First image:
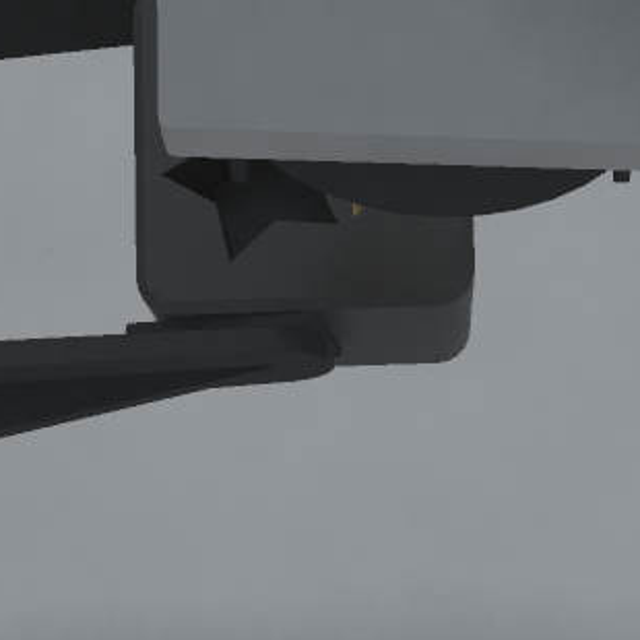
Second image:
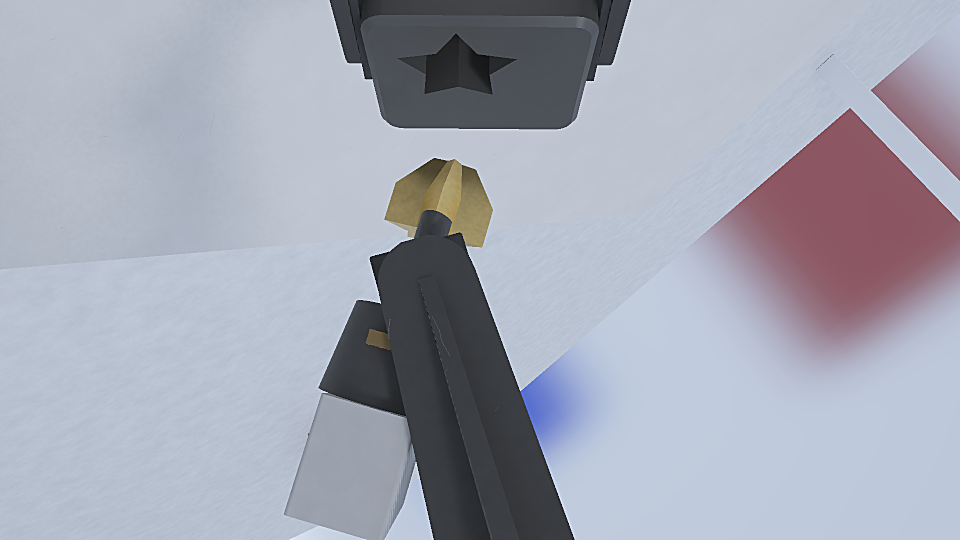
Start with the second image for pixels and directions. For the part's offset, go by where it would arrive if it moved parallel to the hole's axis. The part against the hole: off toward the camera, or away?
away
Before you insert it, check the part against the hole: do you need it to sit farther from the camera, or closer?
Closer
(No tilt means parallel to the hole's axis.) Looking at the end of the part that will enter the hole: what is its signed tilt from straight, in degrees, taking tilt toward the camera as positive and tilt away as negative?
8.4°
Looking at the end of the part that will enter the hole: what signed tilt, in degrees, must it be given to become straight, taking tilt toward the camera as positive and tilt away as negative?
-8.4°
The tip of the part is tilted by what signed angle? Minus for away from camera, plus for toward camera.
+8.4°
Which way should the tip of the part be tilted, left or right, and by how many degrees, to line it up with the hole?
Left, 15.2 degrees
